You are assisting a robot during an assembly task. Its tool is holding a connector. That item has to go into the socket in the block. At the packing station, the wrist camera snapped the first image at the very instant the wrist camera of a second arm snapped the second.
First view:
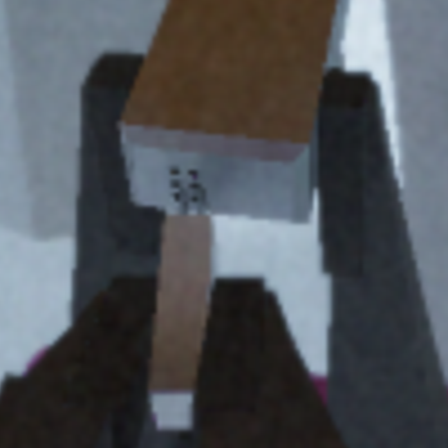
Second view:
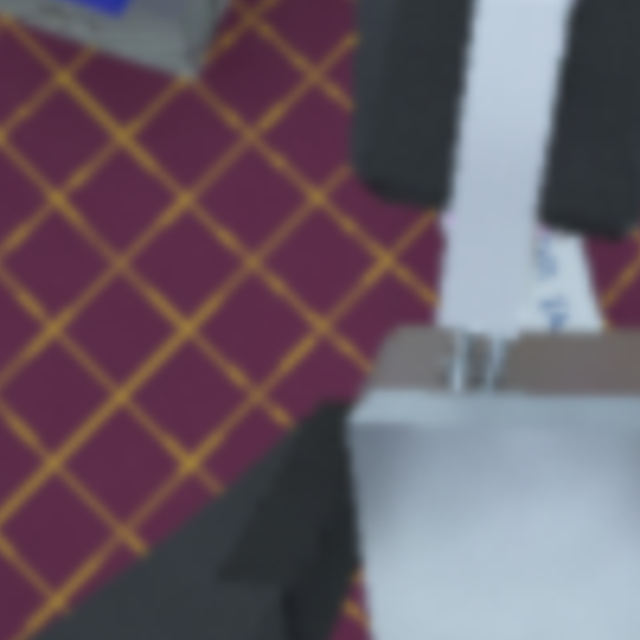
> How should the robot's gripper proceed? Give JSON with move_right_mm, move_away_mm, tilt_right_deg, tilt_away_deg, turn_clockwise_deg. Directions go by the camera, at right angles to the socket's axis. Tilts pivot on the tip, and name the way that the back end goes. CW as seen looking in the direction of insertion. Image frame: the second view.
{"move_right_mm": -0.5, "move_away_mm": 3.0, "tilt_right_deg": -9, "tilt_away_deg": 1, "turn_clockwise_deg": 0}
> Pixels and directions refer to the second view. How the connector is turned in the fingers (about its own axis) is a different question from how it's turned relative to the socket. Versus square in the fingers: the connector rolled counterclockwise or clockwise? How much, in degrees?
Unclear from this view: somewhere between 20 deg clockwise and 12 deg counterclockwise. A closer look or another angle would help.
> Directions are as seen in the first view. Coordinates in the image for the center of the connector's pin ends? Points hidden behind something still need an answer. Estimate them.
(194, 203)
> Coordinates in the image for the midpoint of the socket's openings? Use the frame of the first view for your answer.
(185, 185)
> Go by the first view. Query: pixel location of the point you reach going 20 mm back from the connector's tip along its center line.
(185, 326)
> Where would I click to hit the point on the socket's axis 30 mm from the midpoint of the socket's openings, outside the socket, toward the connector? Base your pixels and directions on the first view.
(126, 375)
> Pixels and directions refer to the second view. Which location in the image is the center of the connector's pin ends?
(478, 374)
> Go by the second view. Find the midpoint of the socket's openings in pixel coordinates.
(470, 362)
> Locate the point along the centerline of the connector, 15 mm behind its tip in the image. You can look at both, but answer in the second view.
(500, 199)
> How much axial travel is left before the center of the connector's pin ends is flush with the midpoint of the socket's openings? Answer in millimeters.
0 mm
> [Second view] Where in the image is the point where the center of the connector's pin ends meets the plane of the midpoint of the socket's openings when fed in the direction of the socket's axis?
(478, 379)
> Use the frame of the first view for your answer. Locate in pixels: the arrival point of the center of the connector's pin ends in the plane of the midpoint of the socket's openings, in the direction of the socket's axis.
(195, 200)
